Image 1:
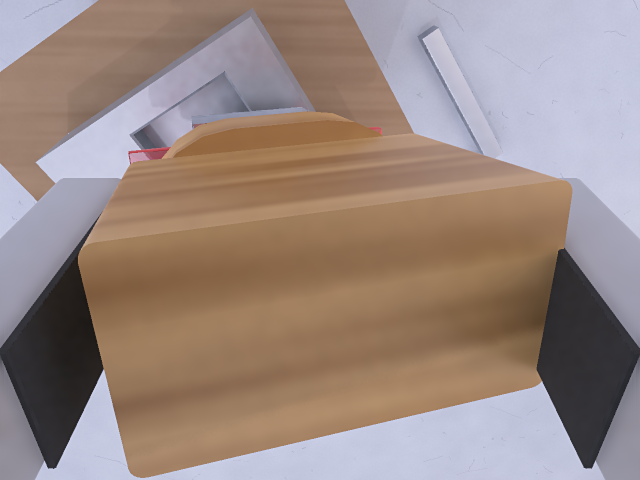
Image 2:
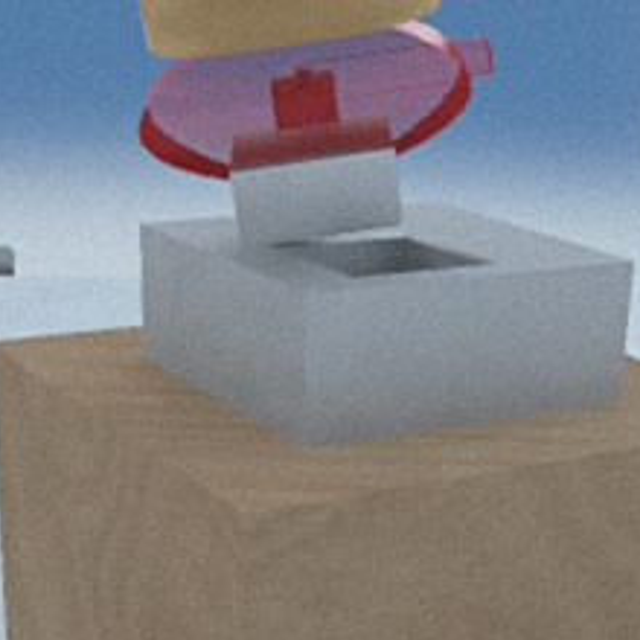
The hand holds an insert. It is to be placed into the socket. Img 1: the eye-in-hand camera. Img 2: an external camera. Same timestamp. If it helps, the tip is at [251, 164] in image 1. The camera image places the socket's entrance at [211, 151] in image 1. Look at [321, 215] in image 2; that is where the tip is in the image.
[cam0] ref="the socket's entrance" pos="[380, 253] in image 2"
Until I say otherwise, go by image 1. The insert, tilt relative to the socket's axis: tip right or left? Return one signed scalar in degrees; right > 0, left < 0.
-8

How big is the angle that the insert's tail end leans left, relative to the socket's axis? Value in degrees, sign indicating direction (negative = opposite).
-8

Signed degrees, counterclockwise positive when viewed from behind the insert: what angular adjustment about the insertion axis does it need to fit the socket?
+29

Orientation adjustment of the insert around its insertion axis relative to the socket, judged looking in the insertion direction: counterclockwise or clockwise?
counterclockwise

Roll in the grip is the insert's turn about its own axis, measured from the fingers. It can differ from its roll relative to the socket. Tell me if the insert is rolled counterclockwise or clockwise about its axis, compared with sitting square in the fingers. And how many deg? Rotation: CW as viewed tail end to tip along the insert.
3° counterclockwise

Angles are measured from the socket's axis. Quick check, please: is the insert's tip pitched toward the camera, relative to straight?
No

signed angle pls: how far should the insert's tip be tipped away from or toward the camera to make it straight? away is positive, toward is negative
-8°

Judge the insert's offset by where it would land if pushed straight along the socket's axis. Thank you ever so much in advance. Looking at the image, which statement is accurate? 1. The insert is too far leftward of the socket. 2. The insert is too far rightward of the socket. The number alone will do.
2

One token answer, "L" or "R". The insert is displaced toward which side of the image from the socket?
R
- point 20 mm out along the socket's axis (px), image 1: [200, 192]
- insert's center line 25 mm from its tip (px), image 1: [277, 206]
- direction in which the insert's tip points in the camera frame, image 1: [-0.26, -0.36, 0.89]
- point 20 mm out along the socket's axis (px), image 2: [387, 83]
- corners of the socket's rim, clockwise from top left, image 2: [269, 244], [404, 233], [494, 263], [352, 276]
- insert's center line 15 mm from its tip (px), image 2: [302, 90]
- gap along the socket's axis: 4.2 mm
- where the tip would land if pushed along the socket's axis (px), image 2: [320, 249]
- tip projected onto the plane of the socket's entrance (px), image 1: [252, 156]
